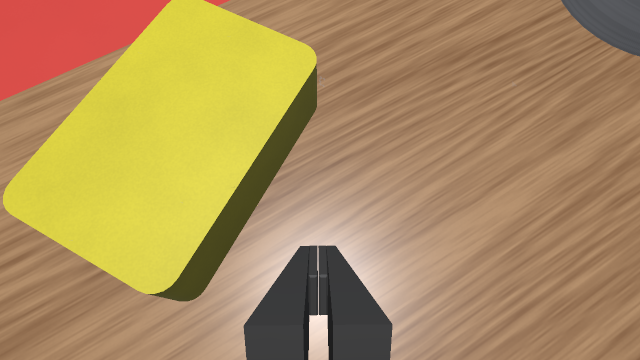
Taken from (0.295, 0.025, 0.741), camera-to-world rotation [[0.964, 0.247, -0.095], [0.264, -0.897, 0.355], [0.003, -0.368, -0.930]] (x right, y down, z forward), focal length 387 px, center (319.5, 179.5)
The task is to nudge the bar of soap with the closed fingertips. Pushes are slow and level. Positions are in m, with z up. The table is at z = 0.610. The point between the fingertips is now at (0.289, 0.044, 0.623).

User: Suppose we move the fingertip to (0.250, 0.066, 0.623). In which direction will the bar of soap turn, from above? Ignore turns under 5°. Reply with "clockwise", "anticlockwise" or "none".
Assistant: none

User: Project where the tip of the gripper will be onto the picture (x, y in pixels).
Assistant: (221, 168)

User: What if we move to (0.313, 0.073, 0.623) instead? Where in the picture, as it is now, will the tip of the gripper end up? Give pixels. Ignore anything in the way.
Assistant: (411, 195)

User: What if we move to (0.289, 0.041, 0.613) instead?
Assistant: (314, 276)

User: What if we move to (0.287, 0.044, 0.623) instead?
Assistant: (312, 261)
